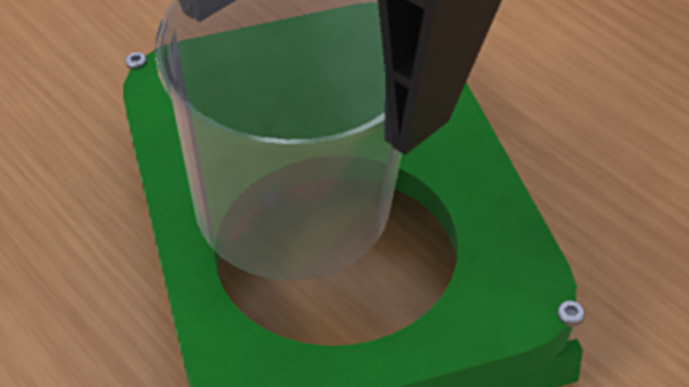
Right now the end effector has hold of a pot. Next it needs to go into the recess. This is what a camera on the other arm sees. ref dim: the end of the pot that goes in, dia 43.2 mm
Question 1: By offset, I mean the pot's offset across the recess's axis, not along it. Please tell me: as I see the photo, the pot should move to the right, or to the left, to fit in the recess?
To the right

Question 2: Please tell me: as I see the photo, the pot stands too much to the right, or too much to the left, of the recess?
Too much to the left

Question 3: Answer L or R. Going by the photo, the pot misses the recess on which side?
L

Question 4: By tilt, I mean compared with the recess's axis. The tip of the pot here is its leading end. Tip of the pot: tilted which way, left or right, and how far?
3° to the left

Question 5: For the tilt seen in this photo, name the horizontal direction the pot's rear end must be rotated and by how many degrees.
Left, 3°

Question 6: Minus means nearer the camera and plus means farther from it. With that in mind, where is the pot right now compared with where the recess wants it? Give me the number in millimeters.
+2.5 mm

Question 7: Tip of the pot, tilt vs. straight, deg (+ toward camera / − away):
-4°
